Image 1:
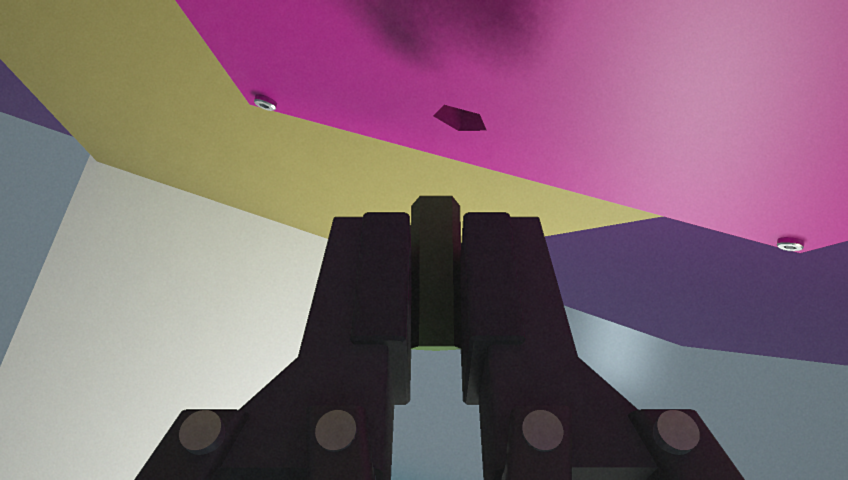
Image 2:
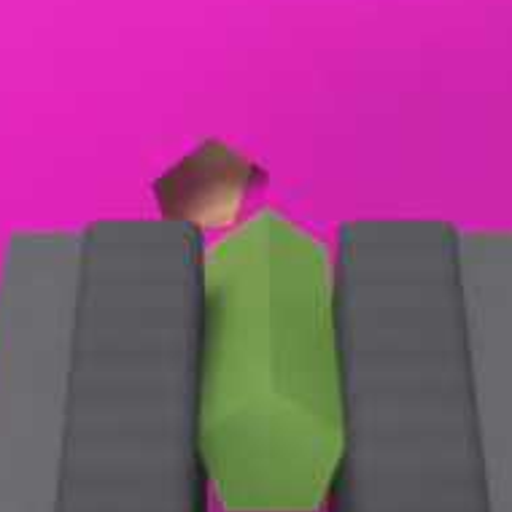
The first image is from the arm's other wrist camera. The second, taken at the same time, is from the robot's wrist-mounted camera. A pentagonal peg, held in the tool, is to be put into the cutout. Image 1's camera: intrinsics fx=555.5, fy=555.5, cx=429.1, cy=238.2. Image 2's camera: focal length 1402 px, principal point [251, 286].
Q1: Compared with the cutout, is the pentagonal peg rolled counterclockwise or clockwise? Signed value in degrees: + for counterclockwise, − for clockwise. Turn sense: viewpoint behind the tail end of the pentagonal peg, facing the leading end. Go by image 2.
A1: 1
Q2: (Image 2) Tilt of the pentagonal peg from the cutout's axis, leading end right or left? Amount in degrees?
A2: right, 16 degrees
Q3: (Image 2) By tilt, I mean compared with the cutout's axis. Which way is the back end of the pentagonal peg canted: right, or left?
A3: It's canted left.
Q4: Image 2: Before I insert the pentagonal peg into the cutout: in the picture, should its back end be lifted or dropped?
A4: Lifted
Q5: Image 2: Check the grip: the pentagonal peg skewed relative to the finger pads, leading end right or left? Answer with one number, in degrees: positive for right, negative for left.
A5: 0
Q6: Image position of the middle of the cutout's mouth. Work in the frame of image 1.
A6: [460, 119]
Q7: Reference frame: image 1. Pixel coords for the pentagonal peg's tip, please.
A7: [435, 203]
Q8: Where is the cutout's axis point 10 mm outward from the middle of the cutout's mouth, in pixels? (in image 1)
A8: [445, 171]
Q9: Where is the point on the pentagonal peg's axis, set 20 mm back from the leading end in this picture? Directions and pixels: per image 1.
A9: [436, 319]
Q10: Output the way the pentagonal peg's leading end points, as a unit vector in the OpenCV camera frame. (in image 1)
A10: [0.00, -0.96, 0.28]
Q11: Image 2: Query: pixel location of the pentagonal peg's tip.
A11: [266, 265]
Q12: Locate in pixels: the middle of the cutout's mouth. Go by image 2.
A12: [211, 197]
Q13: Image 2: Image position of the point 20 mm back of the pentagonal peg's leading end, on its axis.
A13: [270, 413]
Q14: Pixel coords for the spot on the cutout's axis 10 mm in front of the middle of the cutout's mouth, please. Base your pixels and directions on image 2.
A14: [243, 238]
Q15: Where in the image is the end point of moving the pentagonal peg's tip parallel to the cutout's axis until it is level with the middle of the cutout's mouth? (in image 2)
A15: [212, 197]
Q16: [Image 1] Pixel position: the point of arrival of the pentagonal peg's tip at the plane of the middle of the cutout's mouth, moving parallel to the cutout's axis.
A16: [459, 119]
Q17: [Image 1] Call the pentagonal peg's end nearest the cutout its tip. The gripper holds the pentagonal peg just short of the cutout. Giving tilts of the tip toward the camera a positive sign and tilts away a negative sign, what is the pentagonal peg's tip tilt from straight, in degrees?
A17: -6°
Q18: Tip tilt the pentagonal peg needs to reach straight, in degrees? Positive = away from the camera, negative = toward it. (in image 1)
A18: -6°
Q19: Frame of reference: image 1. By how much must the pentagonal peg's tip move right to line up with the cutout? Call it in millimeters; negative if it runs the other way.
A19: 0.1
